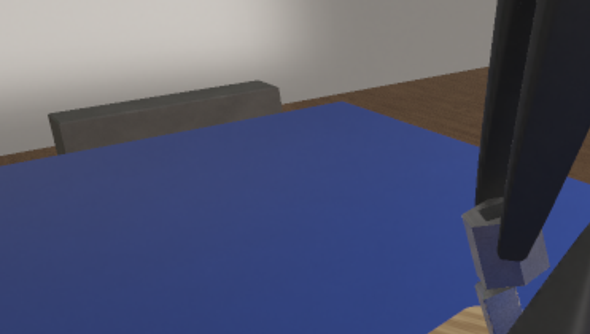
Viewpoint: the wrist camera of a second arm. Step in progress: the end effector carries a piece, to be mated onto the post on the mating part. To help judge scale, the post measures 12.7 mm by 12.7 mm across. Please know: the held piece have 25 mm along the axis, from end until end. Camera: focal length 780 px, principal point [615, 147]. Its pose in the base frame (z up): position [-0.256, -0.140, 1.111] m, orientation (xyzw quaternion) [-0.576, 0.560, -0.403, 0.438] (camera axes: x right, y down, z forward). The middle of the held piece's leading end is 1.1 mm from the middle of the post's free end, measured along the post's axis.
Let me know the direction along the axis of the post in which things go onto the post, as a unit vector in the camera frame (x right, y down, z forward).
[0.20, 0.91, 0.36]
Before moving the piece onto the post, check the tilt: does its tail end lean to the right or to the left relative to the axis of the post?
right
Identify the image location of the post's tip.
[493, 281]
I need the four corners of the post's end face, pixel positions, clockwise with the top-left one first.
[476, 281], [502, 270], [510, 281], [484, 293]
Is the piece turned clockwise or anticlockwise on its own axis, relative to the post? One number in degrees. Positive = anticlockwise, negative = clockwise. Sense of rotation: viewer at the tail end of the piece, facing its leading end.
-0.3
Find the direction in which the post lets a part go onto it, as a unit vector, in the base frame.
[0.09, -0.17, -0.98]
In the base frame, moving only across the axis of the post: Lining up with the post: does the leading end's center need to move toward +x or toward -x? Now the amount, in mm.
3.3 mm -x
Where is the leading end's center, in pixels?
[513, 271]
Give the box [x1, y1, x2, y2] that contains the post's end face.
[476, 270, 510, 293]
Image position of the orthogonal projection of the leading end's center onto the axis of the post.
[492, 279]
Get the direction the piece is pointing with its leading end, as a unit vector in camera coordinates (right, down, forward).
[0.16, 0.93, 0.33]
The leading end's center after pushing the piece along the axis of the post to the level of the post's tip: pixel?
[514, 273]
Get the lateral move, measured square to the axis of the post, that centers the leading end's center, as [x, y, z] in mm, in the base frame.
[-3.3, 7.2, -1.5]
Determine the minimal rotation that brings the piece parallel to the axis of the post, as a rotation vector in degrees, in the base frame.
[-2, -2, 0]
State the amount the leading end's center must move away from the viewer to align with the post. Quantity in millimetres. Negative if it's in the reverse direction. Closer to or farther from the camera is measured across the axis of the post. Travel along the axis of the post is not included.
-0.9
